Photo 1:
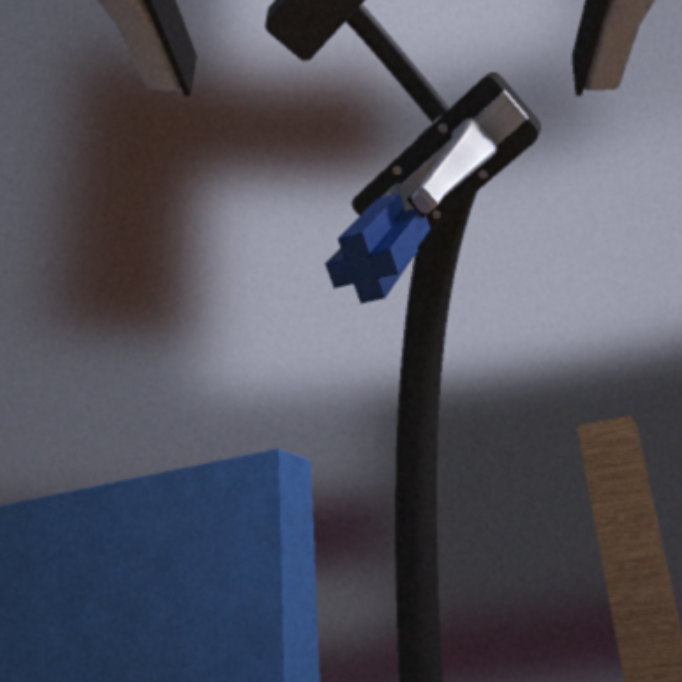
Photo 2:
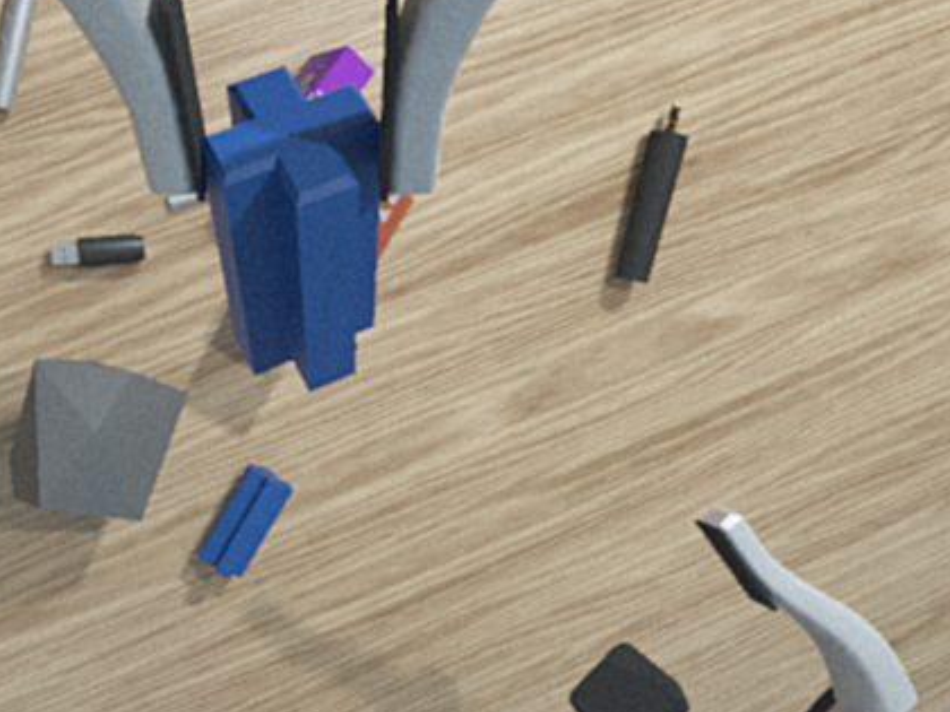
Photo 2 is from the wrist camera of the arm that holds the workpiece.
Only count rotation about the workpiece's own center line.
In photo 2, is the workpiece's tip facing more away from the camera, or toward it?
Away

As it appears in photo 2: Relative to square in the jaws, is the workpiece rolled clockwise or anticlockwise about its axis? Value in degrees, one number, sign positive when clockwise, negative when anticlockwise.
-26

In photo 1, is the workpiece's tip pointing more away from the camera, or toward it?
Toward
